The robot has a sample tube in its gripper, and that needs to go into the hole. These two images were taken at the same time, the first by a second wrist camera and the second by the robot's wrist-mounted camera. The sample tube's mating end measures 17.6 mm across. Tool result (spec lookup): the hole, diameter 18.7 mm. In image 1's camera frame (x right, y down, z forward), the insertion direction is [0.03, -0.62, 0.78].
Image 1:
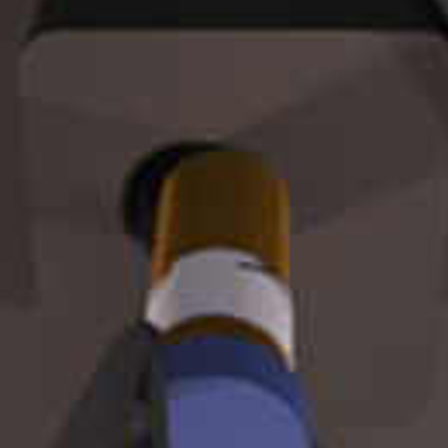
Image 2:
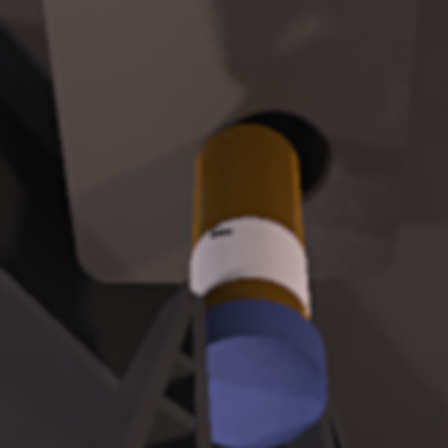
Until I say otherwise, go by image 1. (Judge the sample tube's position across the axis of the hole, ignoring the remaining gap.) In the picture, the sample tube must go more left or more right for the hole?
More left
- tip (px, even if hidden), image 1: [224, 203]
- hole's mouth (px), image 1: [192, 207]
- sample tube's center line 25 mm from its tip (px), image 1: [220, 298]
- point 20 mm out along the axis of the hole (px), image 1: [186, 281]
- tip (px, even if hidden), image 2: [246, 167]
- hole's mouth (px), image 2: [272, 162]
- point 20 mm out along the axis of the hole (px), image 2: [275, 229]
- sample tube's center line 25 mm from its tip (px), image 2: [248, 252]
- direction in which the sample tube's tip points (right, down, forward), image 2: [-0.01, -0.69, 0.72]
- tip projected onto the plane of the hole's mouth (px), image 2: [246, 166]
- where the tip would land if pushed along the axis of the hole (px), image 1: [224, 203]
